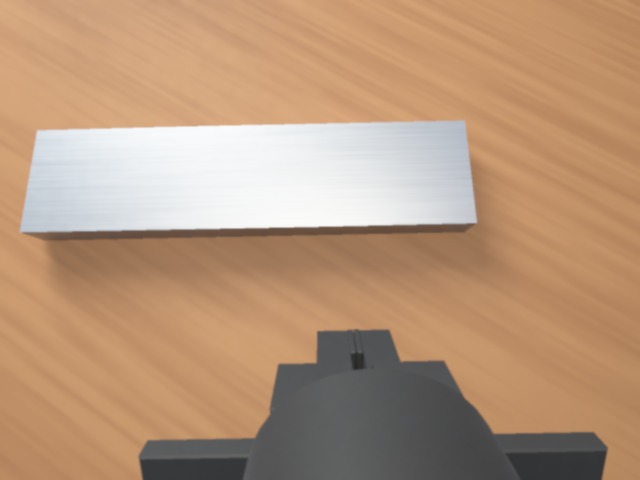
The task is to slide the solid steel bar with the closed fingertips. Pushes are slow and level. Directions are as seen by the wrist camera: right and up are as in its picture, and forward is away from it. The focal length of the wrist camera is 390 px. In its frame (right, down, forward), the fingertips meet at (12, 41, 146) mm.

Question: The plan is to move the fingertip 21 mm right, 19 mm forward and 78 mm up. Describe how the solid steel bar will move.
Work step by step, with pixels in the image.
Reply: The push goes from (353, 348) to (397, 153).
In the image, it goes mostly up.
The center of mass is at (251, 181).
The push's line passes right of the center of mass.
Pushing up, right of the center of mass, turns it counterclockwise.
Answer: It slides, and turns counterclockwise by about 25° (seen from above).
